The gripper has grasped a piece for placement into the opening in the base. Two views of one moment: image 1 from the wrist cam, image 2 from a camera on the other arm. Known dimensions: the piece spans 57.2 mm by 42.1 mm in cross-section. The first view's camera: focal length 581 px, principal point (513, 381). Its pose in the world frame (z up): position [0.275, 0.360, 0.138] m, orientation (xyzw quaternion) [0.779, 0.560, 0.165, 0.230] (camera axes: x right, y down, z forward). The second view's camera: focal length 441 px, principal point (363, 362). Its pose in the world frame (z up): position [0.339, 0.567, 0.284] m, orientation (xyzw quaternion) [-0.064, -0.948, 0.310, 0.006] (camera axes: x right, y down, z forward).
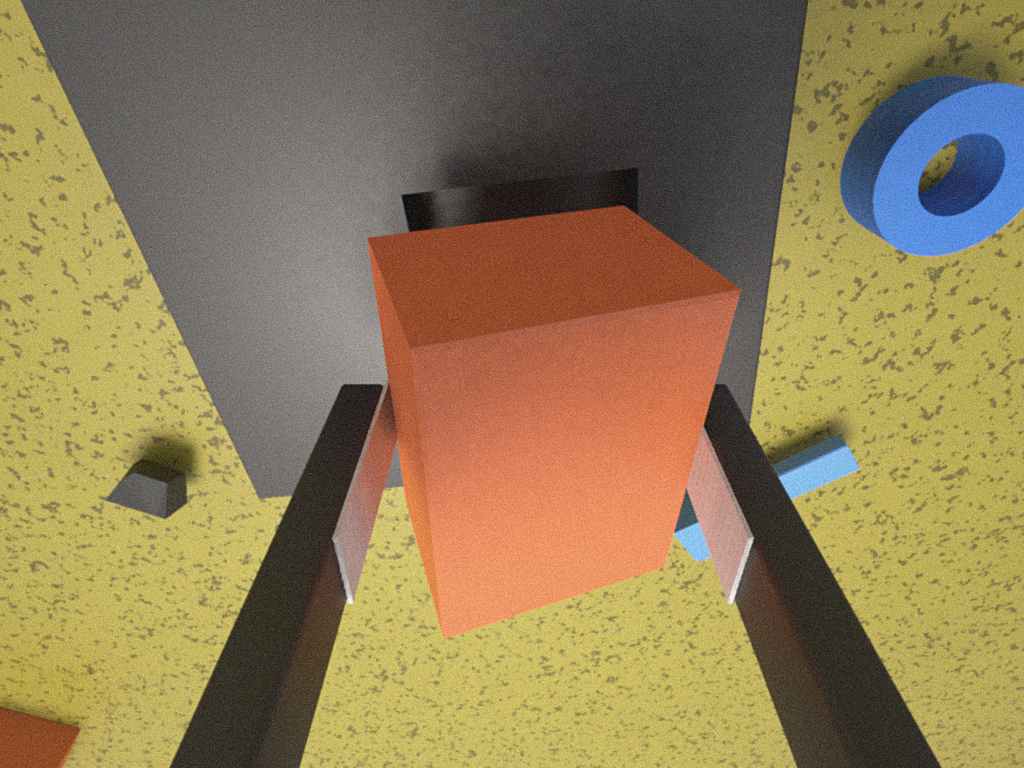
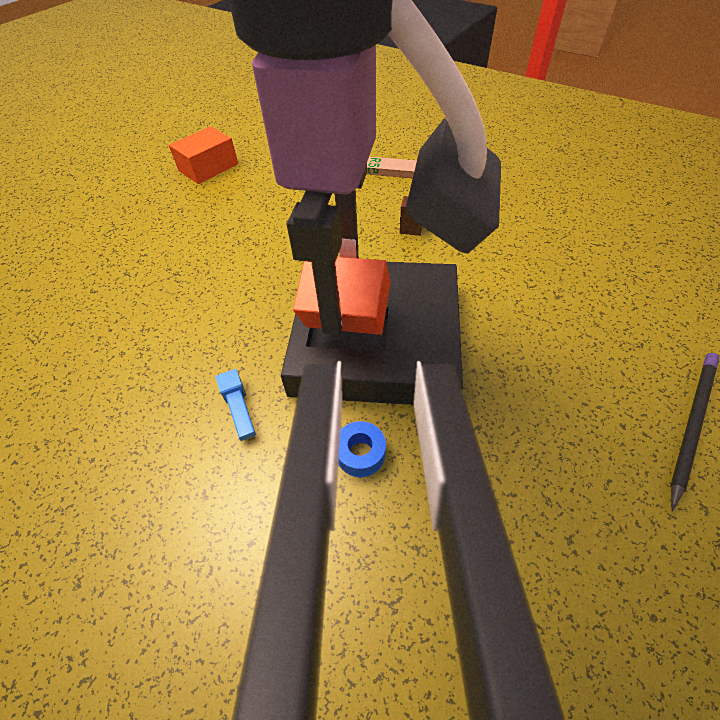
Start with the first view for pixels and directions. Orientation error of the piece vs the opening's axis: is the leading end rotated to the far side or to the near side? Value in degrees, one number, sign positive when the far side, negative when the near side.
-5

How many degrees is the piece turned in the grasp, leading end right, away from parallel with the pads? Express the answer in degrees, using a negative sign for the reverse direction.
-20

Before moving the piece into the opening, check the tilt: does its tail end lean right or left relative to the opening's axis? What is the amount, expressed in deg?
Right, 20°

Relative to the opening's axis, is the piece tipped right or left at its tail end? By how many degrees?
Right, 20°

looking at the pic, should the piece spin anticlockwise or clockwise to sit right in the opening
anticlockwise

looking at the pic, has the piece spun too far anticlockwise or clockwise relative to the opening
clockwise

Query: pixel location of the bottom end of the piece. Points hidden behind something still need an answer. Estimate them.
(502, 367)

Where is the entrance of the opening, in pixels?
(532, 323)

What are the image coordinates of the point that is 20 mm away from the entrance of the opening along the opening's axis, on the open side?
(536, 374)

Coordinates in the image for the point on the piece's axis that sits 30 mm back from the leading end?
(568, 480)

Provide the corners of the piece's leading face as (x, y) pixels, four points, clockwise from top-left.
(371, 239), (618, 208), (588, 451), (408, 497)

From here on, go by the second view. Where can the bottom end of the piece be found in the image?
(348, 304)

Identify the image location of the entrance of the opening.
(348, 326)

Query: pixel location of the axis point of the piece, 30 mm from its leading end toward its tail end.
(339, 286)

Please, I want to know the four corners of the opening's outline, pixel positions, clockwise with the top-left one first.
(314, 303), (388, 306), (385, 350), (305, 346)

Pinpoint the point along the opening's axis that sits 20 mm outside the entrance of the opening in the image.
(346, 308)

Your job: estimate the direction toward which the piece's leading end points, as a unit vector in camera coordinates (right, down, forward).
[0.16, 0.30, 0.94]

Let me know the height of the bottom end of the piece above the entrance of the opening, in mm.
16.9 mm

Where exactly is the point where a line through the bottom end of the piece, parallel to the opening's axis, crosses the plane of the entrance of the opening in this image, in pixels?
(349, 320)

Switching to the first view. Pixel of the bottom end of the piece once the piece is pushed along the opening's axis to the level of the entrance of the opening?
(503, 325)

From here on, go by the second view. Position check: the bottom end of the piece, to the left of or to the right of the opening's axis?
Right

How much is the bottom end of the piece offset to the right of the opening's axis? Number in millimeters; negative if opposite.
1.3
